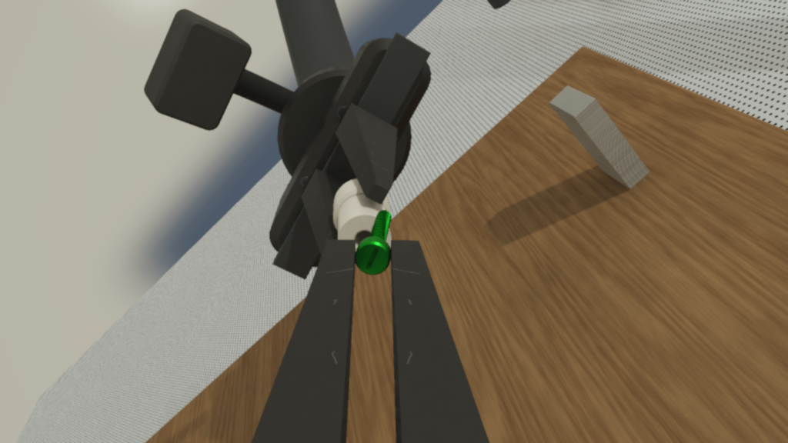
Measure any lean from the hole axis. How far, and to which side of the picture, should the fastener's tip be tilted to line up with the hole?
8.4° to the left
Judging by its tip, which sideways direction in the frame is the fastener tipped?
Right
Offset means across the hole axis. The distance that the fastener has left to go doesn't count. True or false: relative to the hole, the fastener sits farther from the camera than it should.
False
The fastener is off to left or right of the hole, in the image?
Right
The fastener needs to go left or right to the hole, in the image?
Left
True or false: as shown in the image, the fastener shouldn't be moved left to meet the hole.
False
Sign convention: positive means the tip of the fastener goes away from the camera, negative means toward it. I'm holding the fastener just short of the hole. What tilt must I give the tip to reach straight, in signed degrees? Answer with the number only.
-1.9
